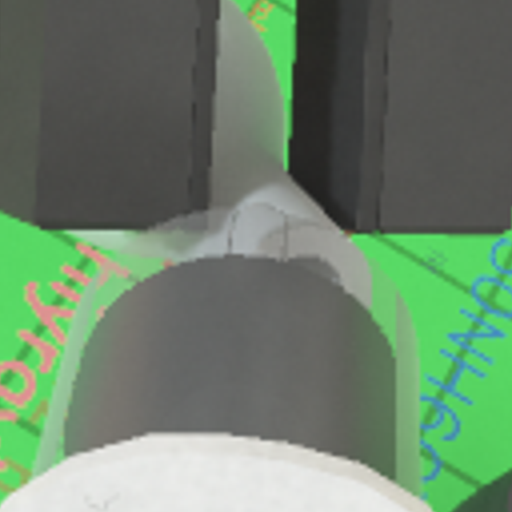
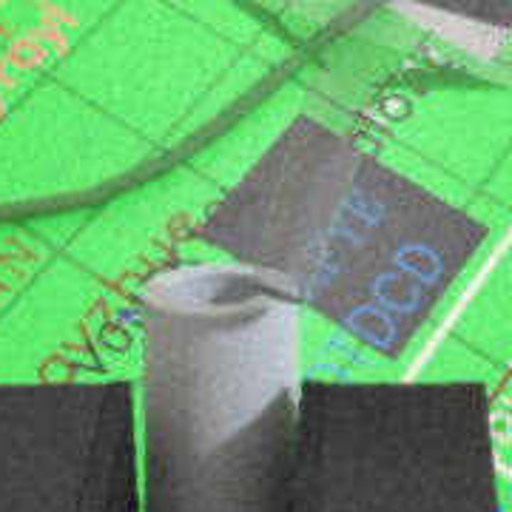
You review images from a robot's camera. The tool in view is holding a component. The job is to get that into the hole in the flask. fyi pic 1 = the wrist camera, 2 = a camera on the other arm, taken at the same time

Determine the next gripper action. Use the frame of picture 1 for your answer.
Swing the component's rear end 19.9° to the right and 7.0° toward the top of the picture, pivoting on its leading end. Shift the component 4 mm to the right and 7 mm toward the bottom of the picture. Then slide it straight in.

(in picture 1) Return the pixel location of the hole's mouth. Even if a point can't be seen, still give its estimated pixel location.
(300, 298)

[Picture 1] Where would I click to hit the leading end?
(259, 227)

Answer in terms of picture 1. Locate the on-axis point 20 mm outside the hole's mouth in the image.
(387, 401)

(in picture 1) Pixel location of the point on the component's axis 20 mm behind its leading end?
(242, 367)

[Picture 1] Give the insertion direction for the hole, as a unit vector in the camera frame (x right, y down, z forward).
[-0.38, -0.23, 0.90]

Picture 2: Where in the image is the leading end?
(276, 294)

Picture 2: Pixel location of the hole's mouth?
(220, 288)

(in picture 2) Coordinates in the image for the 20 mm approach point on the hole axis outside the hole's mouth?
(217, 29)

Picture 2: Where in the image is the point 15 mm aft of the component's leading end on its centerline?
(343, 97)

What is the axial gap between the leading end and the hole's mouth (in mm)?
2

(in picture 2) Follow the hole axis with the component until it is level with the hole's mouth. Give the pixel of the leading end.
(276, 316)

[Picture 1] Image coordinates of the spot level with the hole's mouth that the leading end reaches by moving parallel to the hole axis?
(253, 220)
